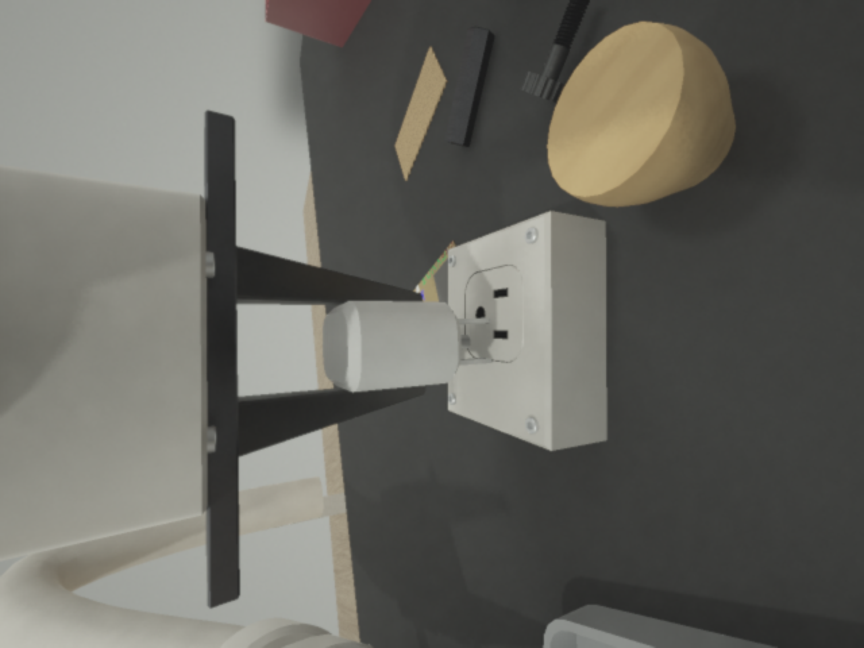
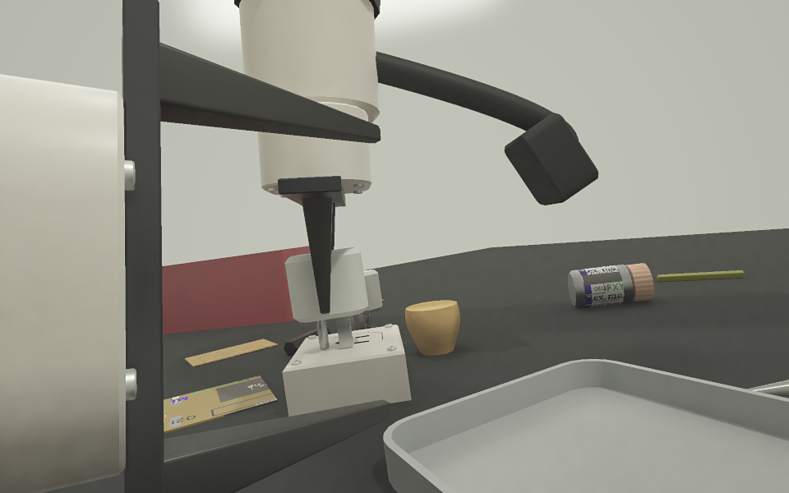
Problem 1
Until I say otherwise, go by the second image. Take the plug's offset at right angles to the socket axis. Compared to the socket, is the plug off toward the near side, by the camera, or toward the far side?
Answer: Toward the near side, 7.9 mm.
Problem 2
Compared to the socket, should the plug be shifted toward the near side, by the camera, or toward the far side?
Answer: Toward the far side, 7.9 mm.
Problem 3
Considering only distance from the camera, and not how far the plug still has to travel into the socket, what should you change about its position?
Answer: Move it farther from the camera
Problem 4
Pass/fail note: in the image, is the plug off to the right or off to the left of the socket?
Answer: Off to the left
